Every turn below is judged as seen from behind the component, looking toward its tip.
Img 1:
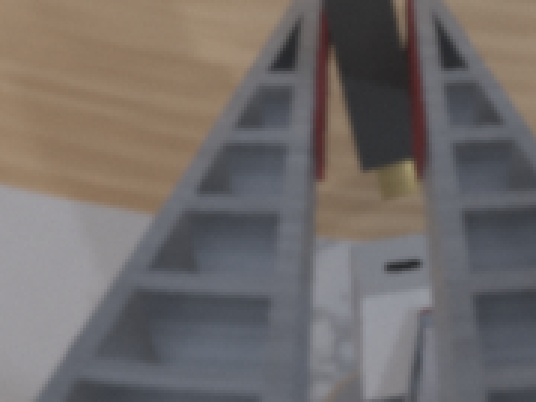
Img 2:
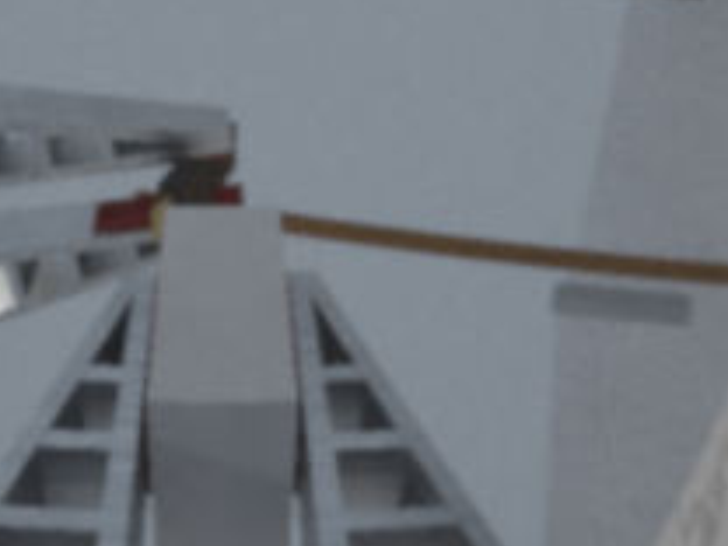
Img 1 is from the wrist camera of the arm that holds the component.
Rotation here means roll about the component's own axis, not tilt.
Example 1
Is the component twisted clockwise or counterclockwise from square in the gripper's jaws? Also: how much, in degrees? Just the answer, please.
9 degrees counterclockwise

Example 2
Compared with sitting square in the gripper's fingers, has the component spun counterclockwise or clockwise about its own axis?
counterclockwise
